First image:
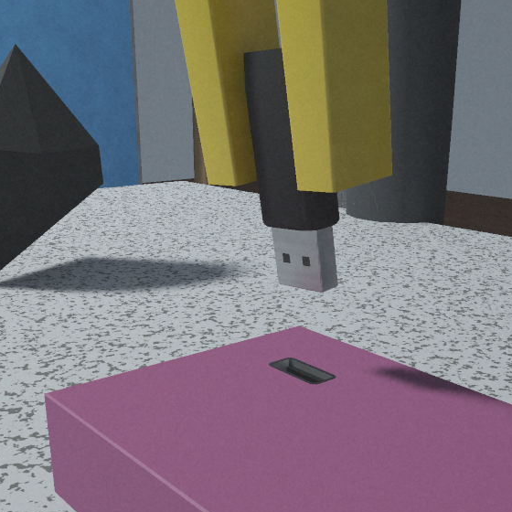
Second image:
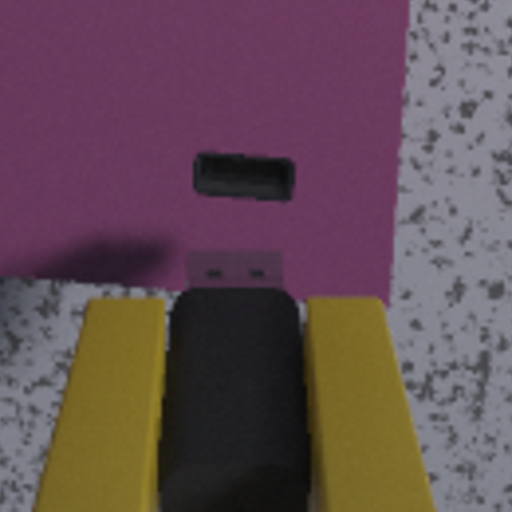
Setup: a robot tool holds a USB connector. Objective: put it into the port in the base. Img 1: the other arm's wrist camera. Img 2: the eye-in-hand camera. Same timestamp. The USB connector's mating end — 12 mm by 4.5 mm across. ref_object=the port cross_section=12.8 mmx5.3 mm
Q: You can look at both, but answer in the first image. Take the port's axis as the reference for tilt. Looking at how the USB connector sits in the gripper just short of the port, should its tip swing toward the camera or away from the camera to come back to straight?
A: Its tip should swing 2° toward the camera.
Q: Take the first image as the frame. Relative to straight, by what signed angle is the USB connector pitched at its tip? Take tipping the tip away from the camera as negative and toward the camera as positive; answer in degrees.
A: -2°
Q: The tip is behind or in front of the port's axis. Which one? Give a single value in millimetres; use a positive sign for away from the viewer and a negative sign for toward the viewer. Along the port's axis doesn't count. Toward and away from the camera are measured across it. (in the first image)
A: 0.8
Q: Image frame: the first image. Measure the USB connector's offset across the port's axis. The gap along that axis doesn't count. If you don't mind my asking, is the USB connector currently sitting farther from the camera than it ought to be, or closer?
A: farther
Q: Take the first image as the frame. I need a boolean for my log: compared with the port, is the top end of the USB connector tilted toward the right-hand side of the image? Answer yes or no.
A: no
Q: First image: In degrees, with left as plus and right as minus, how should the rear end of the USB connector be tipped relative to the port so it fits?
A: -8°
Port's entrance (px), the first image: (301, 370)
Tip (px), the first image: (307, 285)
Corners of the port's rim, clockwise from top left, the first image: (270, 364), (290, 358), (333, 376), (314, 383)
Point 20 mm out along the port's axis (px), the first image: (304, 272)
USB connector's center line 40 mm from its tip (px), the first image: (282, 61)
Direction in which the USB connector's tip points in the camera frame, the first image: [0.11, 0.92, 0.37]
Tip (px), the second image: (235, 265)
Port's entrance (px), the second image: (244, 176)
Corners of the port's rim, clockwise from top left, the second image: (199, 155), (290, 162), (288, 197), (197, 190)
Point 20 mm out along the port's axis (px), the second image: (233, 272)
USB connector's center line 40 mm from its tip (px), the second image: (234, 490)
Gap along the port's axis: 17.2 mm
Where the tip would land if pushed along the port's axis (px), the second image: (243, 184)
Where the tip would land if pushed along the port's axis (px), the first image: (305, 369)
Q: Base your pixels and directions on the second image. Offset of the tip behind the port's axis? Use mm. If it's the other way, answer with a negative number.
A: 1.2
